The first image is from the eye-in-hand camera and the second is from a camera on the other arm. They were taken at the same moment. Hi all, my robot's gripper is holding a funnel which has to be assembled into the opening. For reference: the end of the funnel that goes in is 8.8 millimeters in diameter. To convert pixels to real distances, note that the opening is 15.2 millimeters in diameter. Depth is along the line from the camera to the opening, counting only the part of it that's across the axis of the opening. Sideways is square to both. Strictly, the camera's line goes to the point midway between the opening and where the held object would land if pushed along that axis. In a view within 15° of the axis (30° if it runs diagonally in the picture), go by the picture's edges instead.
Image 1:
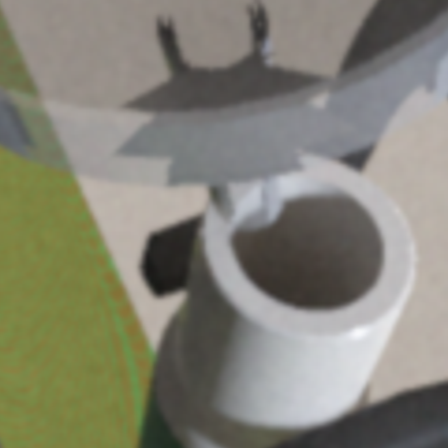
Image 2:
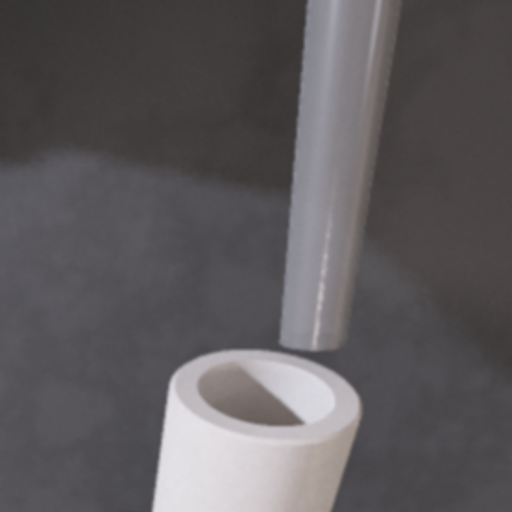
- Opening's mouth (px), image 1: (306, 242)
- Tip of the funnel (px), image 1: (246, 196)
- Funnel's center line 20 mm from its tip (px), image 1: (232, 125)
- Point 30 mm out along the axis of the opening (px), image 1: (359, 89)
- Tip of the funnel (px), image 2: (312, 343)
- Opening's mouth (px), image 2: (264, 391)
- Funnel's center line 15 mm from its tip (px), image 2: (330, 197)
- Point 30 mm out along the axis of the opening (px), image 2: (333, 83)
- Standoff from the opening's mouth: 3.9 mm
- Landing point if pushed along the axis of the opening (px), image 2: (304, 374)
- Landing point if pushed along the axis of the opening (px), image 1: (242, 214)
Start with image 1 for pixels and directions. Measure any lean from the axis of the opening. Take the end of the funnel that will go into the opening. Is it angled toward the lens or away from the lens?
Away from the lens
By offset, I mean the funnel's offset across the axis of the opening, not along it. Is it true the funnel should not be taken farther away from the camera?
Yes
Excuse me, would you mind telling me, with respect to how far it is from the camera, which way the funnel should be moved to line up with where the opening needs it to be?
Nearer the camera
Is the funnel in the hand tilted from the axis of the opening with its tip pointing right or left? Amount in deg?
8° right
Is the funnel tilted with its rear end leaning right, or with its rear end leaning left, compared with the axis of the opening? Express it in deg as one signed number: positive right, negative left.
-8
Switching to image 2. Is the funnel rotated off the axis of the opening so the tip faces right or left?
Right
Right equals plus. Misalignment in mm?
3.8 mm
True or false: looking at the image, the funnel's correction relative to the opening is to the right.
False
